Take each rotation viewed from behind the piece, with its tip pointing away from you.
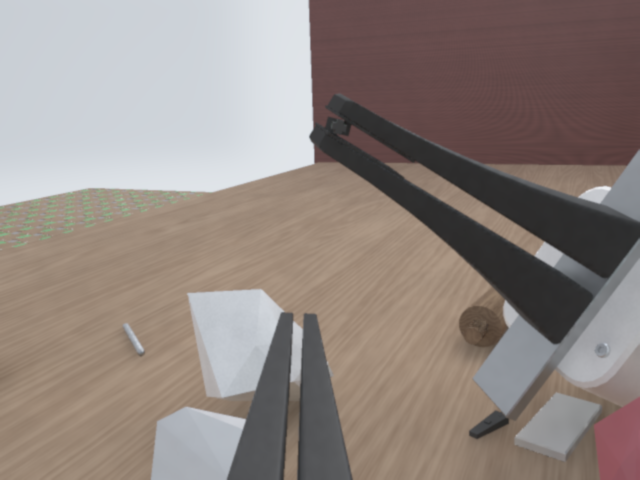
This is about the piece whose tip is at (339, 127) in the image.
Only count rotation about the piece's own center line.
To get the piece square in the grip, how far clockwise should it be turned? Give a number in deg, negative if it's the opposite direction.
-17
